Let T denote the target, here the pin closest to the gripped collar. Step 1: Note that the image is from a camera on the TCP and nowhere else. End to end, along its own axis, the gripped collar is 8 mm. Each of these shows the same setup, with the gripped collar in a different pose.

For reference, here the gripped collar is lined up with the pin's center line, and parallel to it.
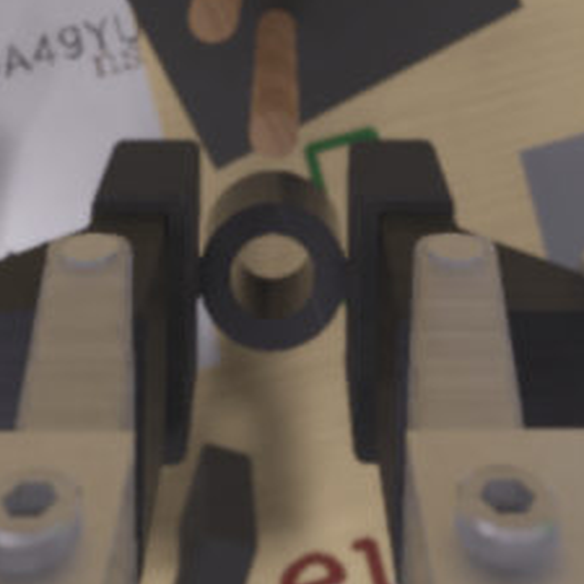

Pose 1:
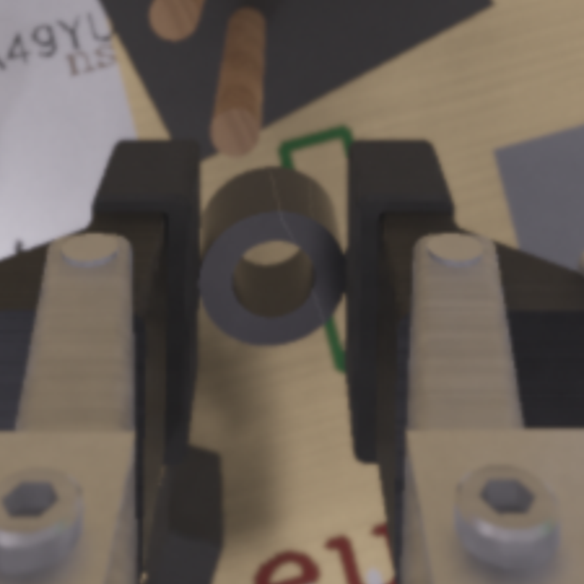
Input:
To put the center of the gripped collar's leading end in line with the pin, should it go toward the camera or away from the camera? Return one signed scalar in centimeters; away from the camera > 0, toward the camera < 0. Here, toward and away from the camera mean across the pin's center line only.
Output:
0.1

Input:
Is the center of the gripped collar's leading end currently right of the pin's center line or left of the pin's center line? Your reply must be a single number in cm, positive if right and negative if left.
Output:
0.5

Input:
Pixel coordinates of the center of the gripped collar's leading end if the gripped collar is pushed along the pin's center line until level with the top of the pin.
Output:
x=270, y=127
